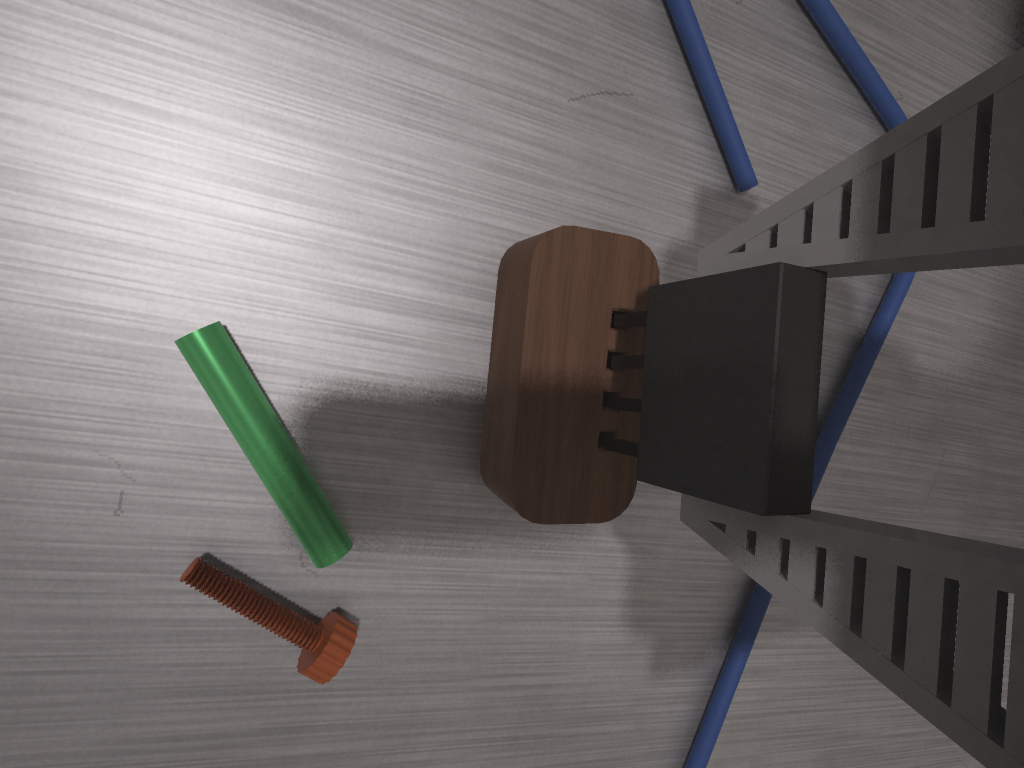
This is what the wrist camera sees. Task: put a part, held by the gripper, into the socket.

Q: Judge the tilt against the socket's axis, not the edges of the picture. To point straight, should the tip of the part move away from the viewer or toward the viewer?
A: away

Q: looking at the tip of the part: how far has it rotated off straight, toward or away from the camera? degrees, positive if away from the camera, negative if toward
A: -4°

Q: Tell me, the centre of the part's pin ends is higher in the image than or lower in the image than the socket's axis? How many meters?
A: Lower, 0.0003 m

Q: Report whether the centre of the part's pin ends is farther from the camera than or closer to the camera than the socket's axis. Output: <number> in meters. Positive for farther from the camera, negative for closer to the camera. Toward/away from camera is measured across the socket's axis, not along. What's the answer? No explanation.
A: -0.0004

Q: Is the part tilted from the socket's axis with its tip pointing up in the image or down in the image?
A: Down

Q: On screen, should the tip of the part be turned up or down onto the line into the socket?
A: up

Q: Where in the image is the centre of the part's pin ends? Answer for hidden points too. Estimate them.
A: (614, 382)

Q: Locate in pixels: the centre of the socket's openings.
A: (613, 380)

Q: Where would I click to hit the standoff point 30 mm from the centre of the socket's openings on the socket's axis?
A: (716, 398)

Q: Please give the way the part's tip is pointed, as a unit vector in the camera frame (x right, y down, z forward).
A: [-0.43, -0.03, 0.90]

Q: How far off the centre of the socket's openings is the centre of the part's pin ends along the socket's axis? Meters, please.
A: 0.0012 m

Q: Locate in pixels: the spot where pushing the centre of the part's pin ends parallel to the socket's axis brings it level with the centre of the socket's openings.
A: (611, 382)

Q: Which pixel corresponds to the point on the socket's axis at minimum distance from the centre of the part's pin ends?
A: (616, 381)
